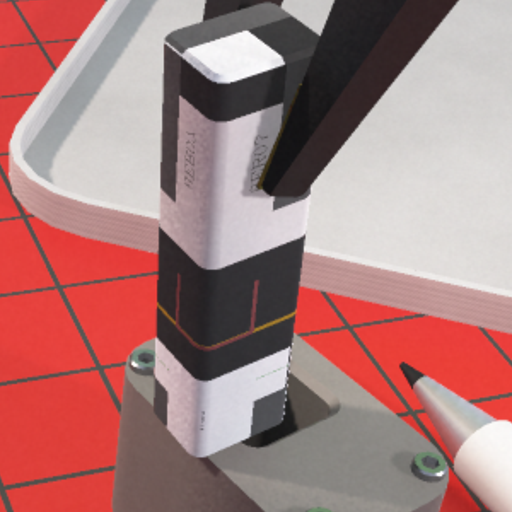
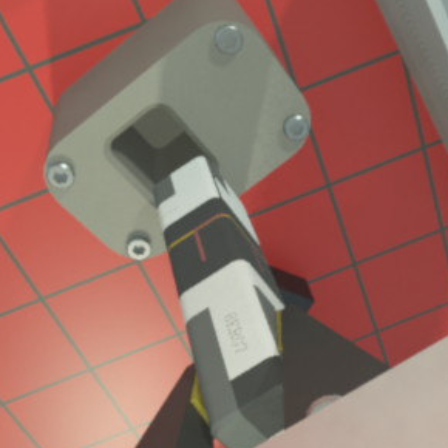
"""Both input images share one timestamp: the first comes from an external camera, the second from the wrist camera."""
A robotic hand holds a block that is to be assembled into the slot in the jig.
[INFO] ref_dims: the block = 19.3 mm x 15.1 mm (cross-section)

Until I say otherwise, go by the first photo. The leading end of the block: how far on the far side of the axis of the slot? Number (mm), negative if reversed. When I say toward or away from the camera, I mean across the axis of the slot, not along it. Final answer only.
-9.0

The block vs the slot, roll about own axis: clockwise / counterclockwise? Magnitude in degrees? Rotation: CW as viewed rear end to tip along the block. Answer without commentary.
Clockwise, 5 degrees

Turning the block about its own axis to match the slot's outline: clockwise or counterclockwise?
Counterclockwise

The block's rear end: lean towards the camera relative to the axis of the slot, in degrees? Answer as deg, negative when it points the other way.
4

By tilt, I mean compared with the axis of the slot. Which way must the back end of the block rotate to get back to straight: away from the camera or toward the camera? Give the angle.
Away from the camera, 4°

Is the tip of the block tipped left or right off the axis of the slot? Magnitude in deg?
Right, 3 degrees

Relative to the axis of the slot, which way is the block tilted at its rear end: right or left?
Left

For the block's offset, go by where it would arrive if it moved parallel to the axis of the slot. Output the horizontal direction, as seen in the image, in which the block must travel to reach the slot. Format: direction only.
right

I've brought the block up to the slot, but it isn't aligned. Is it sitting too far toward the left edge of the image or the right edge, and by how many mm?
The left edge, 8.0 mm

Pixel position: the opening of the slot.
(267, 399)

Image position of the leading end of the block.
(218, 416)

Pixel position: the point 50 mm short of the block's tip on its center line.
(235, 182)

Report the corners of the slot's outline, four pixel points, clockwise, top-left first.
(195, 393), (280, 356), (339, 405), (253, 446)

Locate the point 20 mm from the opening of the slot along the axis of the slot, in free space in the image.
(283, 312)

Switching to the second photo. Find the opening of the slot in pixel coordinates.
(162, 159)

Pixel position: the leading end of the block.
(199, 198)

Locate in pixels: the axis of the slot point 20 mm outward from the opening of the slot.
(168, 199)

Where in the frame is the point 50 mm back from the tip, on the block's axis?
(245, 336)

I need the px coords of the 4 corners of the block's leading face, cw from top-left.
(153, 188), (202, 155), (242, 209), (196, 238)

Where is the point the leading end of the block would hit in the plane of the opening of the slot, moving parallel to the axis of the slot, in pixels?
(198, 195)

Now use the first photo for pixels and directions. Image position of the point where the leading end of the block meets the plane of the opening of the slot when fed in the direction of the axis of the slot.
(216, 424)
